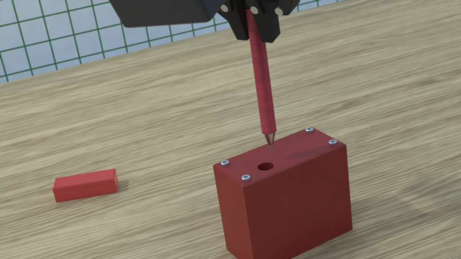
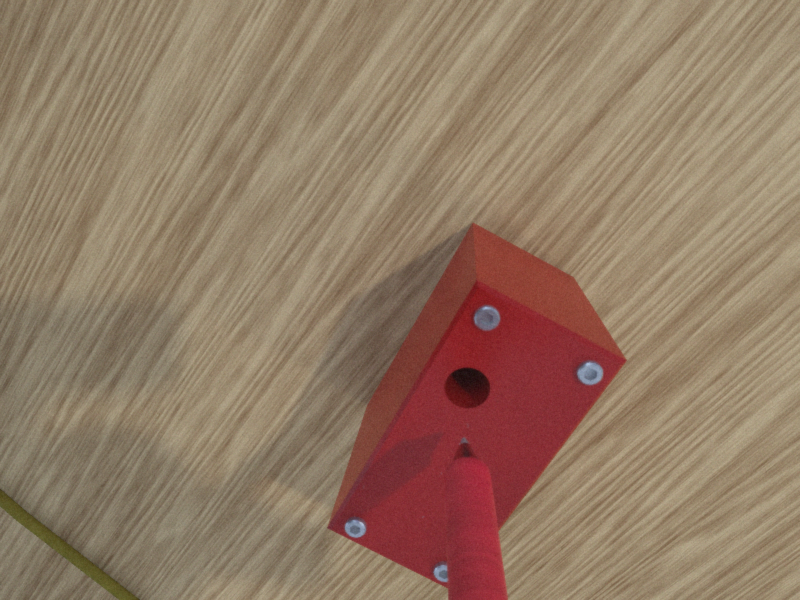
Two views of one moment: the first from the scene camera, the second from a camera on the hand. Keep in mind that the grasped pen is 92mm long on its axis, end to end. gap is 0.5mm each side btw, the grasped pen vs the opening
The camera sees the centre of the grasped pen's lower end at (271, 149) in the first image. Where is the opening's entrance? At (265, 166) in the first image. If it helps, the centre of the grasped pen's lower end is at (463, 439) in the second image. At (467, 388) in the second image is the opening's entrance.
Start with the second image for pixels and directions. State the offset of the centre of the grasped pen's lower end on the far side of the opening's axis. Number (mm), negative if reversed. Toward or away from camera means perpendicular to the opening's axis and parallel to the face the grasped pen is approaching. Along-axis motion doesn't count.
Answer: 7.7

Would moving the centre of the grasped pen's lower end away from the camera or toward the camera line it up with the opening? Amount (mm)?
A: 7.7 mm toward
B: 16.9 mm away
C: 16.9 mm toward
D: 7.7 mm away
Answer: A

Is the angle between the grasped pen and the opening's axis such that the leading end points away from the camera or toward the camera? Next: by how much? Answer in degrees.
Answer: toward, 5°

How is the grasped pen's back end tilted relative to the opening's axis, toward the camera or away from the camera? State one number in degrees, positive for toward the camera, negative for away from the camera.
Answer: -5

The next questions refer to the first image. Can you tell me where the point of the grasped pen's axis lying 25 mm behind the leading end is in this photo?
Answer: (266, 108)

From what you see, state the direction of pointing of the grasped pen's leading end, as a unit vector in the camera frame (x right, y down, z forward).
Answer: [0.14, 0.93, 0.33]

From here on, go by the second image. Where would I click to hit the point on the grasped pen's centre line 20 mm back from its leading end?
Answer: (470, 512)

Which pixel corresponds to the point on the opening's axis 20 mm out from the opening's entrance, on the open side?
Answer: (467, 440)

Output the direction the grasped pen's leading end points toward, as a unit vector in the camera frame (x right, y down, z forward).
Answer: [0.05, -0.40, 0.91]

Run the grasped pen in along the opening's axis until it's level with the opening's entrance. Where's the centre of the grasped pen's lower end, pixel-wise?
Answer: (463, 420)

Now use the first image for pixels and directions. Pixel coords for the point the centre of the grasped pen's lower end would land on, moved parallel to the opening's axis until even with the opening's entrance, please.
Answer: (272, 160)
